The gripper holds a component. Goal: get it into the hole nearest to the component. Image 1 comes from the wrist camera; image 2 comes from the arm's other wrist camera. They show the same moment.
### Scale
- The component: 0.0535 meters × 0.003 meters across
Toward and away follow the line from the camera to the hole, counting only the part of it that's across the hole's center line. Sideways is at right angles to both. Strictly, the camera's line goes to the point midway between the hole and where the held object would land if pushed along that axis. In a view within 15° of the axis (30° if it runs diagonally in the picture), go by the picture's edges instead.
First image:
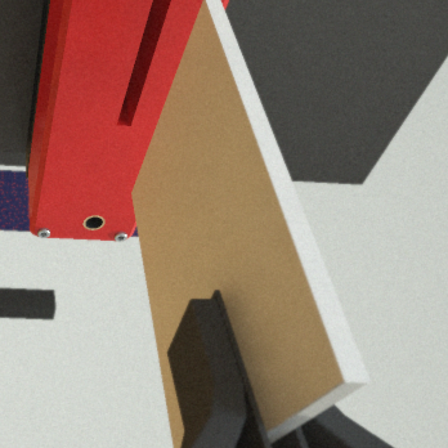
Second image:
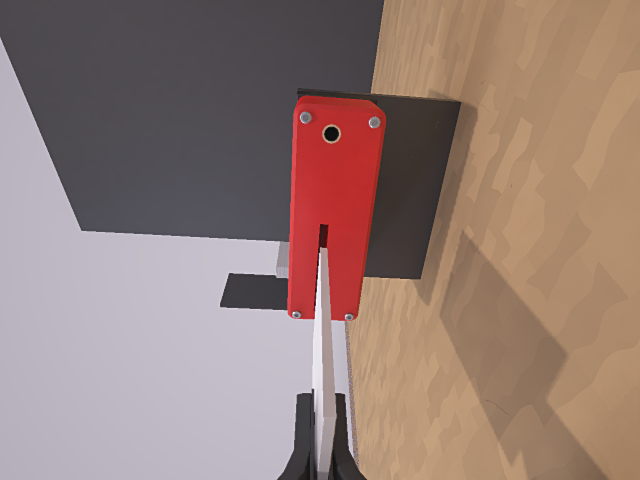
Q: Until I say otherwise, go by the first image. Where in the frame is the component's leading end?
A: (167, 112)
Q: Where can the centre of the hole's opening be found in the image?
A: (150, 39)
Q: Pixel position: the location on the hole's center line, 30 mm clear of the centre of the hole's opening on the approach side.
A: (168, 112)
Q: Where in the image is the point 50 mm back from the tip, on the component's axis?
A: (209, 286)
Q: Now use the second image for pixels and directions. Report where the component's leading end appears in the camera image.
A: (319, 297)
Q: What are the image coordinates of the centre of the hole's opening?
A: (320, 270)
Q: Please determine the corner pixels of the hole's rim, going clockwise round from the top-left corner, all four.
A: (319, 224), (328, 224), (321, 311), (313, 311)
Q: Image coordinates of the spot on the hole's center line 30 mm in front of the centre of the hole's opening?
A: (321, 305)
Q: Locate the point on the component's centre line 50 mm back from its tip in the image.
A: (320, 386)
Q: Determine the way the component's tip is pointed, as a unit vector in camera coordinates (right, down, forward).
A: [-0.02, -0.45, 0.89]
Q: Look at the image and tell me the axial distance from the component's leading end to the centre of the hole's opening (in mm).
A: 27.0 mm
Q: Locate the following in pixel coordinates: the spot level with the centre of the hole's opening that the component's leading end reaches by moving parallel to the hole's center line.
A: (319, 267)
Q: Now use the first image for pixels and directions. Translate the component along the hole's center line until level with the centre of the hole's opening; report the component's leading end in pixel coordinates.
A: (151, 47)
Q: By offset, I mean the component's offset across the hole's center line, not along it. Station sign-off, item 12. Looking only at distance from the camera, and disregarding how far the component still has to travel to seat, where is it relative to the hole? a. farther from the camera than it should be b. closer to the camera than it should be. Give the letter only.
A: a
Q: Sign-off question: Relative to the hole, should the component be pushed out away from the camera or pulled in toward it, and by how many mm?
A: In toward the camera, 2.4 mm
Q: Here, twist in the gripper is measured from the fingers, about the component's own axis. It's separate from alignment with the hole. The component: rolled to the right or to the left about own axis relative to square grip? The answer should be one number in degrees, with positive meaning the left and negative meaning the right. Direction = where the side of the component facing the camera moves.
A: -3.7
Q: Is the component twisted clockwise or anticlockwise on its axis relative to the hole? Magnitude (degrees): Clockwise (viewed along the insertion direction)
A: 0.0°
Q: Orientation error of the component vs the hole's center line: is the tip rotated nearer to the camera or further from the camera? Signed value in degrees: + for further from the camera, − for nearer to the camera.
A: -0.3
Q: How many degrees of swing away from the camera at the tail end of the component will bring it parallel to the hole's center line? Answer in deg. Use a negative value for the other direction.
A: -0.3
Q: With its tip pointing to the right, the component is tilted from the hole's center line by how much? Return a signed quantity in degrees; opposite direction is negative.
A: 0.0
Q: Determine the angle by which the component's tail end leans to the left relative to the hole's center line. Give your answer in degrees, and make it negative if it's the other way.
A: 0.0
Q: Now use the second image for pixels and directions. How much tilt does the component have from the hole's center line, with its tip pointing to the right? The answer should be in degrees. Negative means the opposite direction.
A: 0.1
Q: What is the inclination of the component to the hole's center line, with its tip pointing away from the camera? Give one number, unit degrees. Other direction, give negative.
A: 0.3
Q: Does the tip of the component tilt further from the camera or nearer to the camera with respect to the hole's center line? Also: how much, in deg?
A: Further, 0.3°
